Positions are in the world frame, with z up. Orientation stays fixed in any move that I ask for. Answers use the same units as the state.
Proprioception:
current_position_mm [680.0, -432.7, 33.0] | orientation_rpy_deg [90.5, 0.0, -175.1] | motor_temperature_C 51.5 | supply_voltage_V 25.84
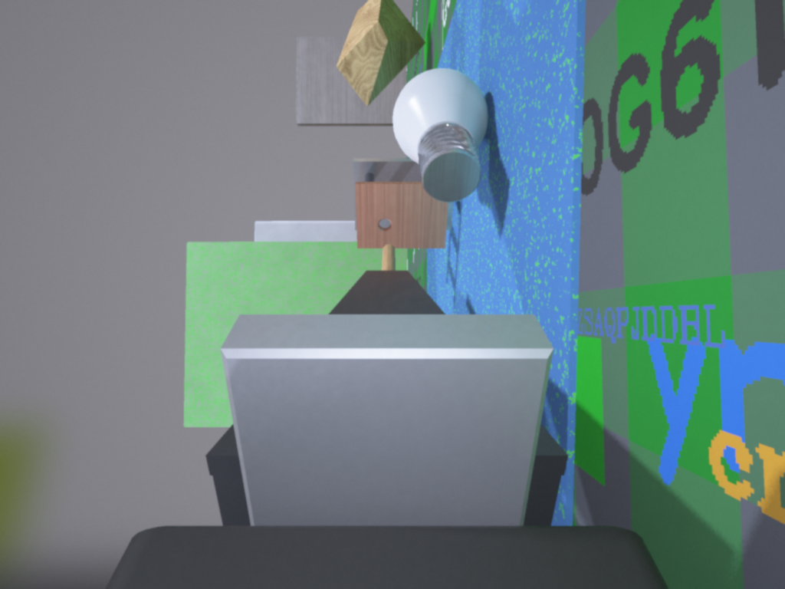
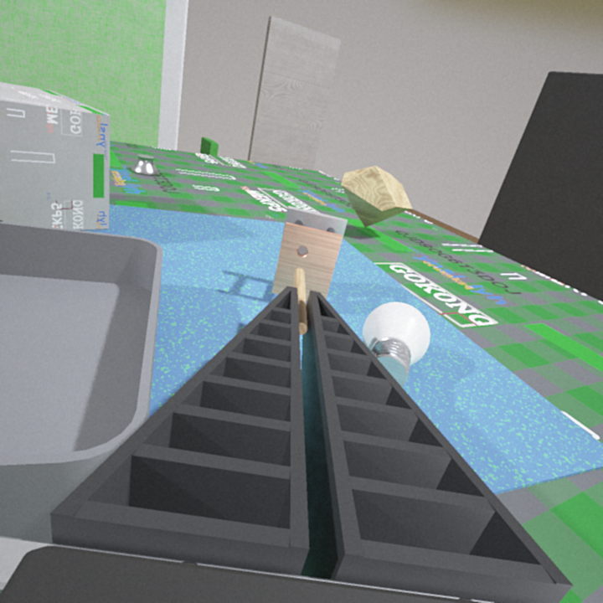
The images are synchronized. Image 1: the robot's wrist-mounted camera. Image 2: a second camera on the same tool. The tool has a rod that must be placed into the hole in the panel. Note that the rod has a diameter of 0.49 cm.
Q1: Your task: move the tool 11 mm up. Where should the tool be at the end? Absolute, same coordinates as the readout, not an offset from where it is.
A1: [680.0, -432.7, 44.0]
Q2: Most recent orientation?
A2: [90.5, 0.0, -175.1]
